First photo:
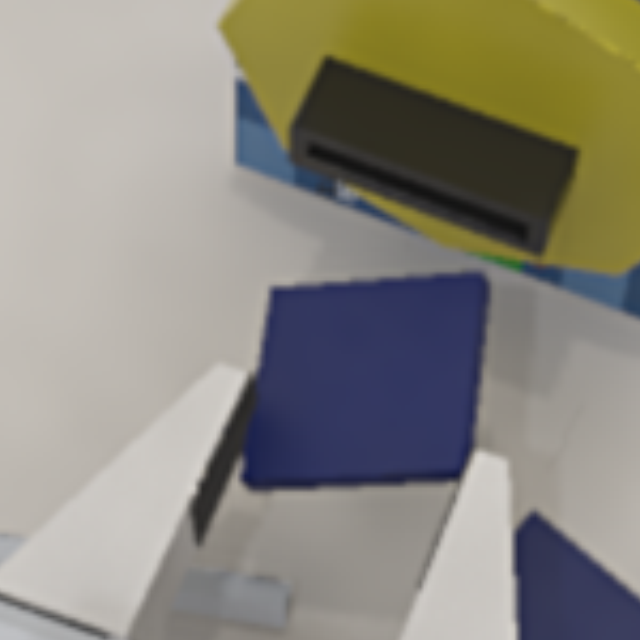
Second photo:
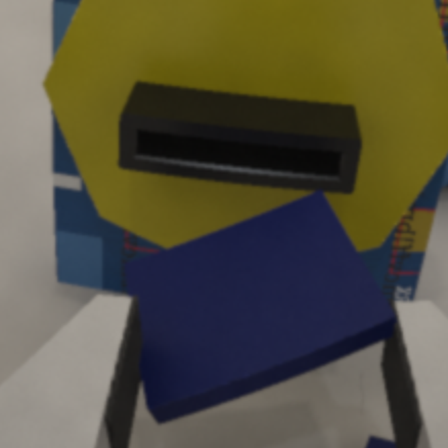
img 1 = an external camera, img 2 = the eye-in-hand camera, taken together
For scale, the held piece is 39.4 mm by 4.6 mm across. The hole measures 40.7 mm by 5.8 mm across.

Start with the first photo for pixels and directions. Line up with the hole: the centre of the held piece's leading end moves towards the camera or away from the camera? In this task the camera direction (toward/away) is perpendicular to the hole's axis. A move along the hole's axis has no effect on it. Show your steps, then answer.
The first photo: leading end at [379, 284], hole at [415, 191]
The second photo: leading end at [226, 236], hole at [238, 156]
Let g be the gap along the axis, d the offset away from the first photo's camera, and s the offset to the right in the first photo
s ≈ 1.0 mm
In the first photo it looks 17.0 mm out along the axis: 0.88 g + 0.48 d = 17.0
In the second photo it looks 15.4 mm out along the axis: 0.5 g + 0.86 d + 0.12 s = 15.4
Solving: g = 14.1 mm, d = 9.6 mm
=> Towards

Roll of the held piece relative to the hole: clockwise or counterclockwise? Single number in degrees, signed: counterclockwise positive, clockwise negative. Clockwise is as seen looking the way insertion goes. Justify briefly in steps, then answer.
Across its leading end, its midline runs from [274, 292] to [487, 276]
Matched to the hole, that would run from [266, 269] to [493, 299]
So it's rolled about 23° counterclockwise
=> 23

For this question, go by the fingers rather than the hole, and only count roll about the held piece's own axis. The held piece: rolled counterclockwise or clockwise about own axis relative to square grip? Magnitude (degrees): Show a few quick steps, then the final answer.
Across its leading end, its midline runs from [274, 292] to [487, 276]
Square in the fingers, that would run from [266, 274] to [493, 294]
So it's rolled about 18° counterclockwise
=> Counterclockwise, 18°

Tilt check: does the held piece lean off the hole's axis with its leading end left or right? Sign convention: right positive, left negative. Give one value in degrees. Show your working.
Leading end at [379, 284]
30 mm back along its center line: [358, 445]
If it were straight, that would be at [311, 433]
The difference has a component of 47.3 px right
At about 6.06 px/mm, that's 47.3 / 6.06 = 7.8 mm
Its tail end leans asin(7.8 / 30) = 15° that way, so its leading end points left
=> -15
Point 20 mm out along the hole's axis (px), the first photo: [371, 287]
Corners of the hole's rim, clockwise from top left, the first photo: [307, 141], [527, 225], [524, 241], [306, 159]
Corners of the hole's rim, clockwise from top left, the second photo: [136, 130], [342, 153], [338, 178], [135, 156]
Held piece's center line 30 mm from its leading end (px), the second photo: [265, 346]
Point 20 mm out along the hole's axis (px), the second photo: [231, 212]
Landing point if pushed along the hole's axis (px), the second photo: [231, 196]
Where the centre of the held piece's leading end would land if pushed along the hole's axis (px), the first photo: [410, 218]
